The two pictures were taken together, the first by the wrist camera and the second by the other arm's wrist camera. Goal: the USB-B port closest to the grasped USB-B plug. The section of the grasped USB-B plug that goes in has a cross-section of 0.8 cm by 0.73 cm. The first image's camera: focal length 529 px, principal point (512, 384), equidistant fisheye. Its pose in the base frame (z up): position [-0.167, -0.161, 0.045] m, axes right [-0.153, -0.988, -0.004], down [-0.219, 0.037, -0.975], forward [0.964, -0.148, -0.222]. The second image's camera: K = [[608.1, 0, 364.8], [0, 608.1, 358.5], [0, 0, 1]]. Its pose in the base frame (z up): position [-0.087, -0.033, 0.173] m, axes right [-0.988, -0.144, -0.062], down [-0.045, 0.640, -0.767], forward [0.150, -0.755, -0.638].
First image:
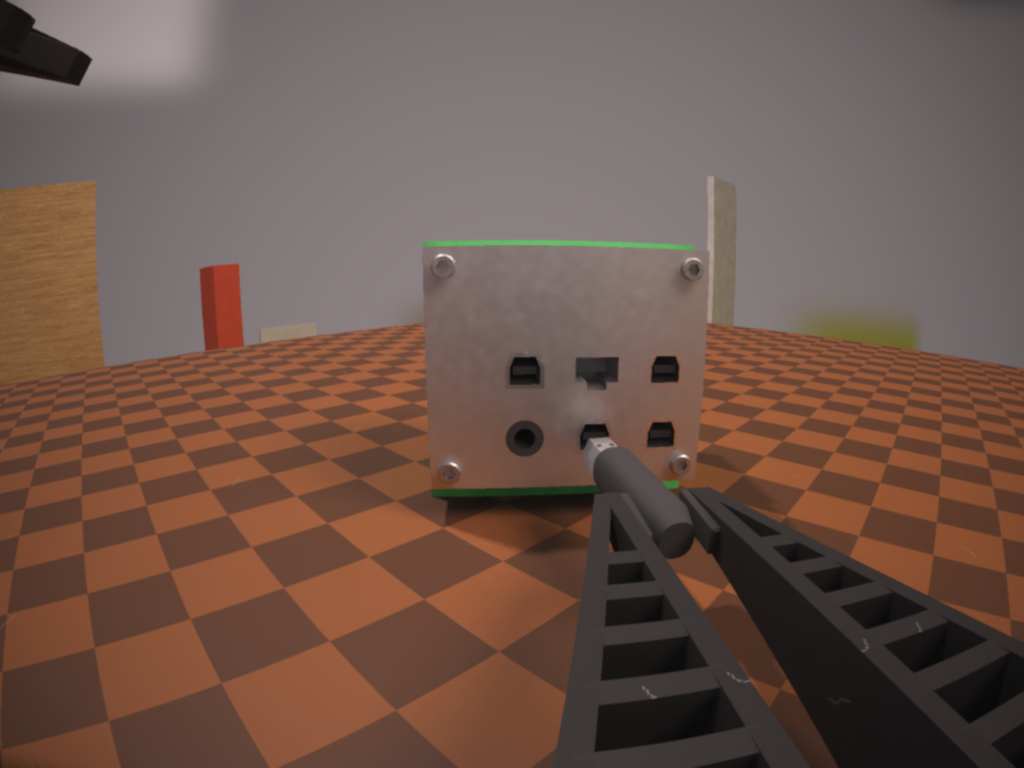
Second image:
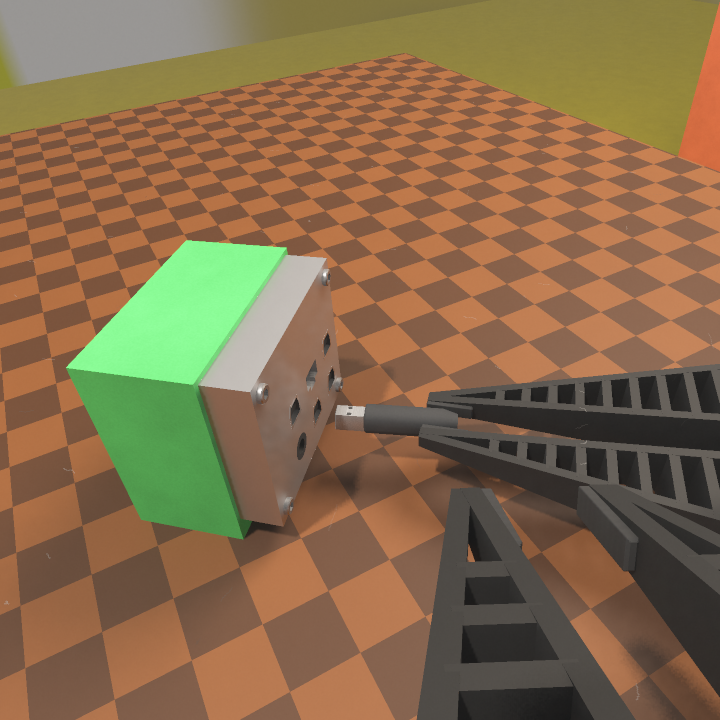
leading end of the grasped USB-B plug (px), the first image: (597, 450)
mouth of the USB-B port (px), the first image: (594, 436)
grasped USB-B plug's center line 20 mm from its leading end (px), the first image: (624, 480)
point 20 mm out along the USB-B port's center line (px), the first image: (610, 462)
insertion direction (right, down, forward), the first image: [-0.05, -0.22, 0.97]
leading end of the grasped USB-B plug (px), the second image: (336, 416)
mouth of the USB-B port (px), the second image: (317, 410)
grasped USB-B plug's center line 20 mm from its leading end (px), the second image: (385, 419)
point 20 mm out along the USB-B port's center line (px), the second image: (364, 416)
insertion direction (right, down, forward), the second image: [-0.97, -0.11, 0.23]
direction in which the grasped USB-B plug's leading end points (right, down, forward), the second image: [-0.99, -0.05, 0.13]
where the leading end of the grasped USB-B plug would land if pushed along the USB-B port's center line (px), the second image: (317, 413)
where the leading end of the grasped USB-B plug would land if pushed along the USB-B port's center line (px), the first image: (591, 440)

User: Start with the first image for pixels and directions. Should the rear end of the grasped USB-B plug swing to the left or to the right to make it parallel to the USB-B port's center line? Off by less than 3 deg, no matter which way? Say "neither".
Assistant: left

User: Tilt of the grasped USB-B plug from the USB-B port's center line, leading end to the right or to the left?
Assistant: left

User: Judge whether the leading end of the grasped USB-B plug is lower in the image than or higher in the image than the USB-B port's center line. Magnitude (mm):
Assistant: lower, 1.0 mm

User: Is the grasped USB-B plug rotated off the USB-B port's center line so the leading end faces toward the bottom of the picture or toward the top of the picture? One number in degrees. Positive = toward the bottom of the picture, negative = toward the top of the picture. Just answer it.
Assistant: -1.2

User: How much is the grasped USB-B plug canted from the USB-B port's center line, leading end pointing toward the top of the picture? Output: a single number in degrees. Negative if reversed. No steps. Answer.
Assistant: 1.2
